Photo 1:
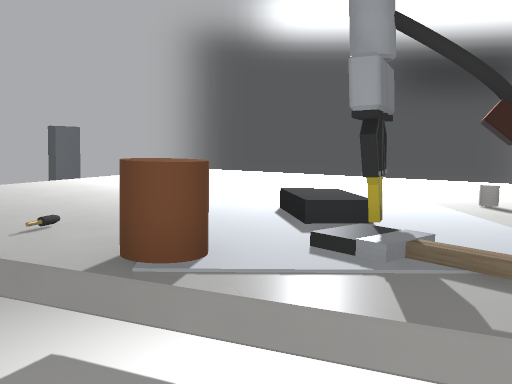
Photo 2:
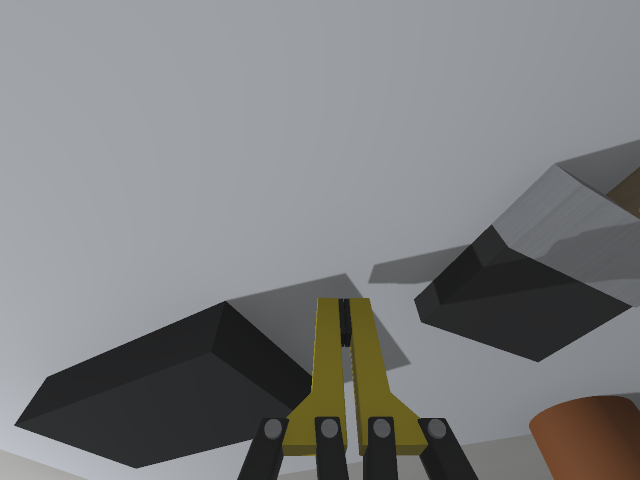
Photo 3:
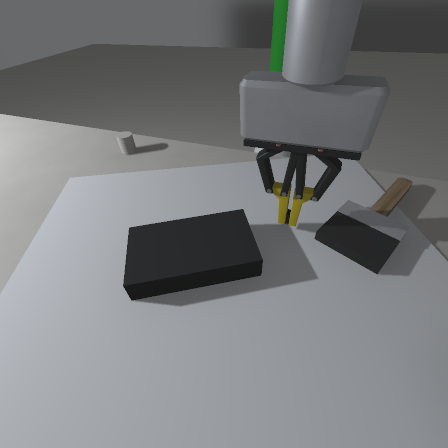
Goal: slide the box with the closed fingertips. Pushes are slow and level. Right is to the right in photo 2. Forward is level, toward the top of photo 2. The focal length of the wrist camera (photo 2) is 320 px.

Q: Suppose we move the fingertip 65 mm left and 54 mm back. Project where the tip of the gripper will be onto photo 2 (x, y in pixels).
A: (206, 378)

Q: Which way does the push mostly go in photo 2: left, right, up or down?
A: left

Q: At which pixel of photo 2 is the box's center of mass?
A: (172, 399)

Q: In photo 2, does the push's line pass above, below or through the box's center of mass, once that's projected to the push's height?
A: Through it

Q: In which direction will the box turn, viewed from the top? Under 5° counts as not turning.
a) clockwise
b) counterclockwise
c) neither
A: c
